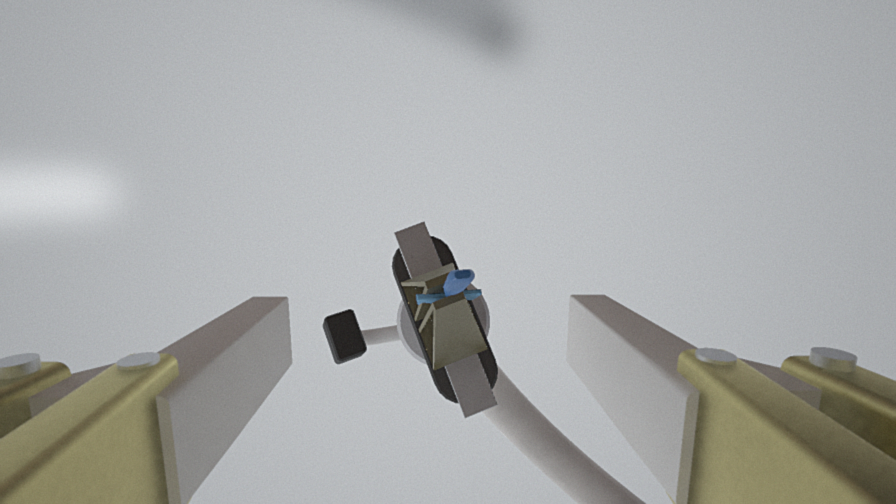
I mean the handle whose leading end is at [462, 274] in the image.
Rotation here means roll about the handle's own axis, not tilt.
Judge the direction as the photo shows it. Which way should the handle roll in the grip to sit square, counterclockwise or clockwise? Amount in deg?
Counterclockwise, 15.9°
